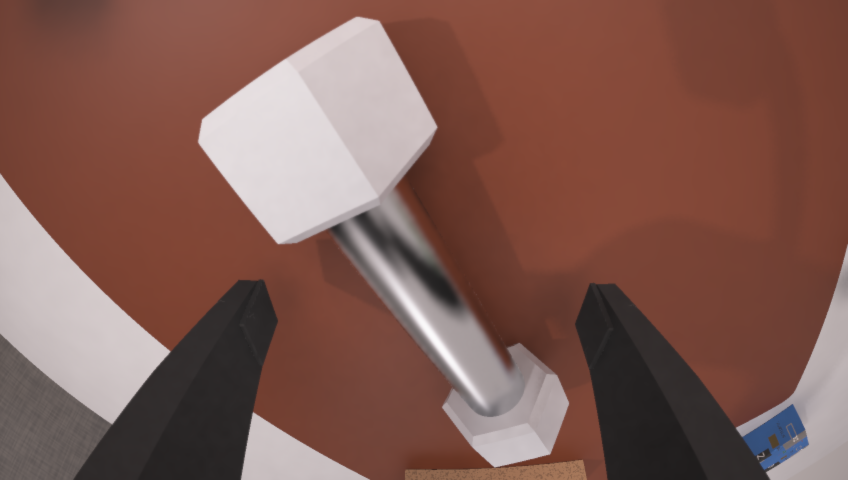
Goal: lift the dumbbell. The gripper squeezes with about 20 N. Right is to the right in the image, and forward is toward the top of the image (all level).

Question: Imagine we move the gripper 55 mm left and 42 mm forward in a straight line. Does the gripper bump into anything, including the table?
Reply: Yes
